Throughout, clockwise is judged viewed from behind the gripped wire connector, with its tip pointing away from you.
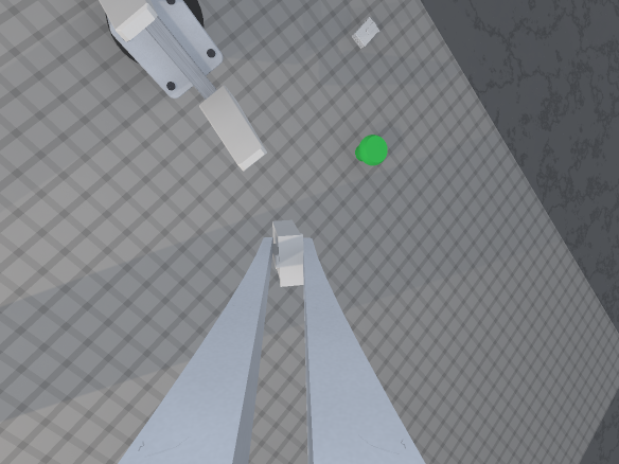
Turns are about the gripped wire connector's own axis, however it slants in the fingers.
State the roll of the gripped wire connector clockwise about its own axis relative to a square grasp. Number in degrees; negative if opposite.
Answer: -3
